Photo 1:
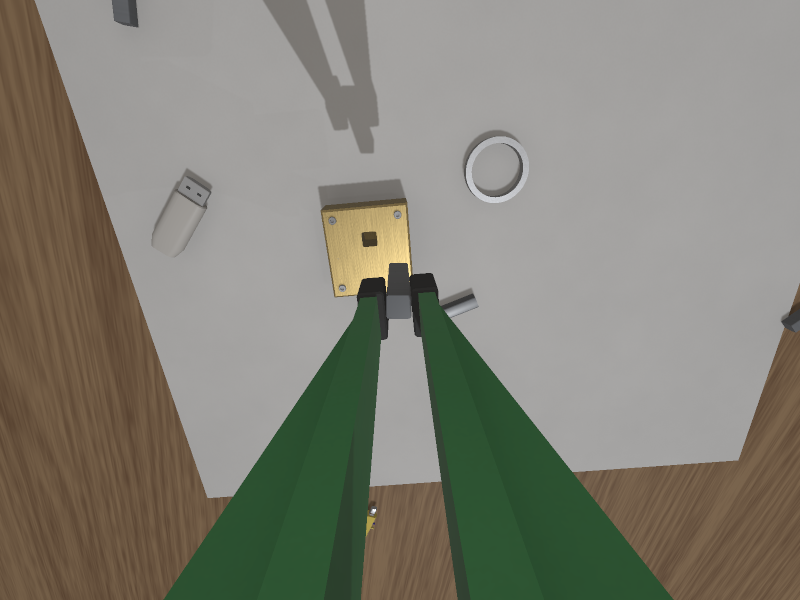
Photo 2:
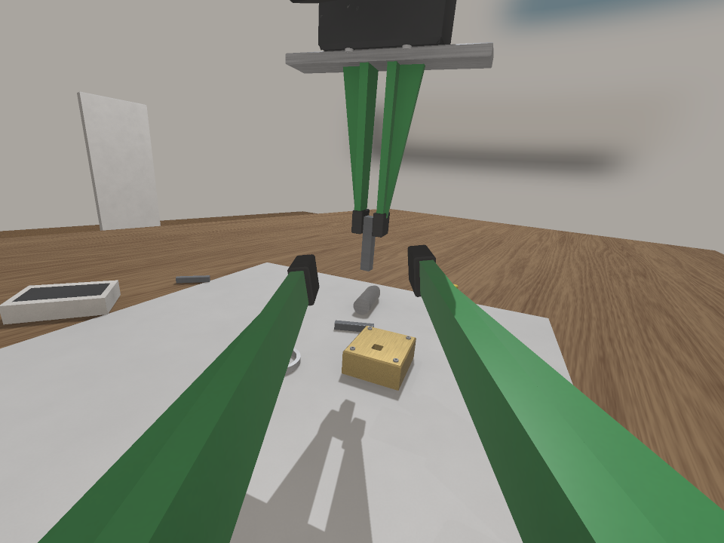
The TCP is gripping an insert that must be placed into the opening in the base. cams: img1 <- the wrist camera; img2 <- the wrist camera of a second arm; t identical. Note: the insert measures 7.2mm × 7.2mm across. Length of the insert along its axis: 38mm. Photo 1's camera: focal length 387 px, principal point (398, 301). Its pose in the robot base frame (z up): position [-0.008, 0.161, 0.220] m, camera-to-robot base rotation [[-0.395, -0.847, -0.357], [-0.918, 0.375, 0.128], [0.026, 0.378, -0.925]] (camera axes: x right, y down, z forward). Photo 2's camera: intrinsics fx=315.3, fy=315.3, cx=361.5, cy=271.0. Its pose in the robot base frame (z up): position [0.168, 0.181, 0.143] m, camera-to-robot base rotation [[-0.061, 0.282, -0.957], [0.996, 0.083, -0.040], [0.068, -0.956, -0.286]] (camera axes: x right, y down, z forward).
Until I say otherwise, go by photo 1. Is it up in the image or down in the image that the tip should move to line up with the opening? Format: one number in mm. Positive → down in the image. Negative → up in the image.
1.0
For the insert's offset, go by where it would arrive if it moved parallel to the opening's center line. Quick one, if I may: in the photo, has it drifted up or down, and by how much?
Up, 1.0 mm
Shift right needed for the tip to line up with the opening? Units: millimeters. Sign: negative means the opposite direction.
-13.6
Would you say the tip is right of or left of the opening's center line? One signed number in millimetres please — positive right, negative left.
13.6
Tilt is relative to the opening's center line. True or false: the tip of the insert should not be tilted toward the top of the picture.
False
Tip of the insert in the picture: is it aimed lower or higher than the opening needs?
lower
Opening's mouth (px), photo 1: (369, 239)
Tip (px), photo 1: (398, 272)
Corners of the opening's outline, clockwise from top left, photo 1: (361, 232), (376, 231), (377, 245), (362, 247)
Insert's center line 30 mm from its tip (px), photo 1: (398, 298)
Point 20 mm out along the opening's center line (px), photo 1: (367, 248)
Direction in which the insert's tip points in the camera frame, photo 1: [0.00, -0.34, 0.94]
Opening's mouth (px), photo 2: (377, 347)
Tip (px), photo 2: (366, 269)
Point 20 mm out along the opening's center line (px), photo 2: (379, 323)
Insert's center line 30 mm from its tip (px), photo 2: (369, 228)
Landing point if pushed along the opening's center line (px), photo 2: (360, 342)
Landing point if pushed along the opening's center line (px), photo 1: (395, 237)
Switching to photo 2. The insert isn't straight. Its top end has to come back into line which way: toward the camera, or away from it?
away
